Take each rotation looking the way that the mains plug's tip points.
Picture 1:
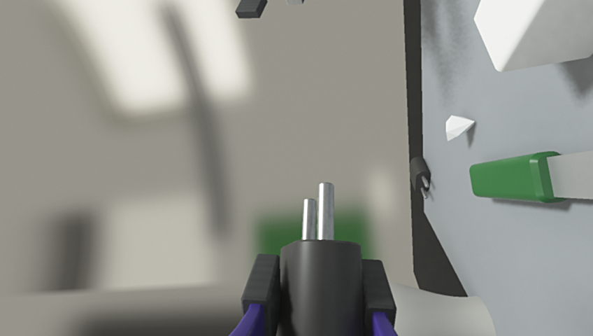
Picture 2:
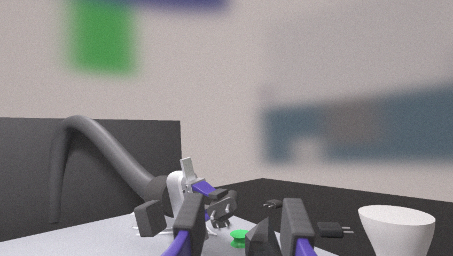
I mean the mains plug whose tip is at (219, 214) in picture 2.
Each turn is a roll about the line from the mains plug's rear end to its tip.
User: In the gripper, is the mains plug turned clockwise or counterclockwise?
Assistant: clockwise
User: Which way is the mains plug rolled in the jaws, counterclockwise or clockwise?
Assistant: clockwise
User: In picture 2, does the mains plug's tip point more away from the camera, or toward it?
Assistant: toward
